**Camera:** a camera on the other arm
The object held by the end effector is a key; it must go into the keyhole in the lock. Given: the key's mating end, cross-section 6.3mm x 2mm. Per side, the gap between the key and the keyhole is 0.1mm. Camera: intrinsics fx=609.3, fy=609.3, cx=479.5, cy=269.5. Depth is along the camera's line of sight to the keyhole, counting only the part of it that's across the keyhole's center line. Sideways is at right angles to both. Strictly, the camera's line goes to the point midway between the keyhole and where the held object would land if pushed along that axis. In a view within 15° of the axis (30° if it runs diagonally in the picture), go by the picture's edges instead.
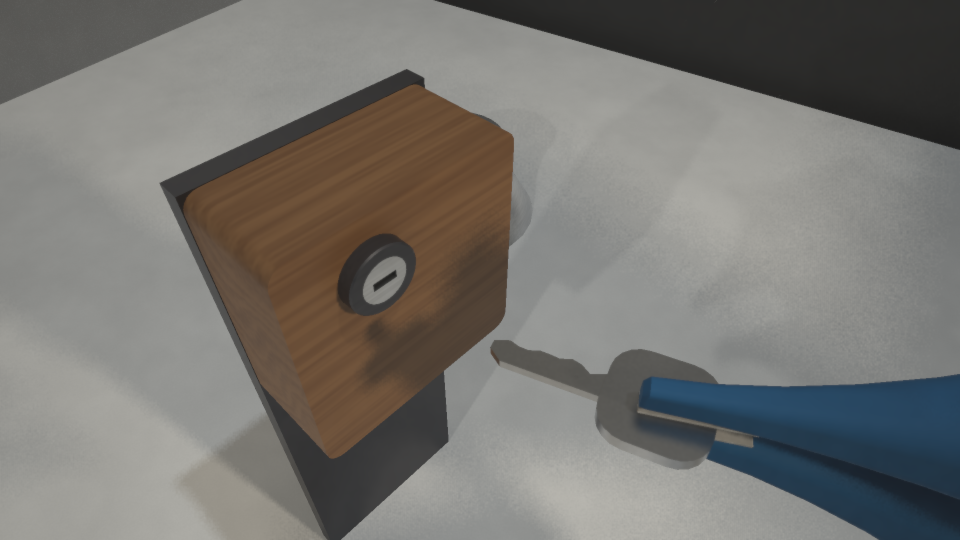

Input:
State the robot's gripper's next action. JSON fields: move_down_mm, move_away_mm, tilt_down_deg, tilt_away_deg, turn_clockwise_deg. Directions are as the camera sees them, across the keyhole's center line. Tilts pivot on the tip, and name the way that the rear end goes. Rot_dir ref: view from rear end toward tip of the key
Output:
{"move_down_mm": 2.8, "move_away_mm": -1.5, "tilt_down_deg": 17, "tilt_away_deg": -8, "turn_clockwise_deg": 2}
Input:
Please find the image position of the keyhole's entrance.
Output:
(385, 280)
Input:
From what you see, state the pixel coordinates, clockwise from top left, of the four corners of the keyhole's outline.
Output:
(372, 284), (395, 269), (396, 276), (374, 292)
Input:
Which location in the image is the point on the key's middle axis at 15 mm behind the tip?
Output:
(563, 371)
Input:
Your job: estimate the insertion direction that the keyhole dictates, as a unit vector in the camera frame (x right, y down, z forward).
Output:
[-0.72, -0.50, 0.48]
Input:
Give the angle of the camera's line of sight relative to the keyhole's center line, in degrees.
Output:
55 degrees
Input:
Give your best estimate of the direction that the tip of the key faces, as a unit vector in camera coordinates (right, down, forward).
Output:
[-0.91, -0.28, 0.32]
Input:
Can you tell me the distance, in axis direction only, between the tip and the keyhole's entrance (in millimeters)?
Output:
29.5 mm
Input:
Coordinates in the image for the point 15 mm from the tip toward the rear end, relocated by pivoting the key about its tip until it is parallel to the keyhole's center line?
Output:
(550, 391)
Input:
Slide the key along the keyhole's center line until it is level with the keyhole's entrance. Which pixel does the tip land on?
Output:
(395, 273)
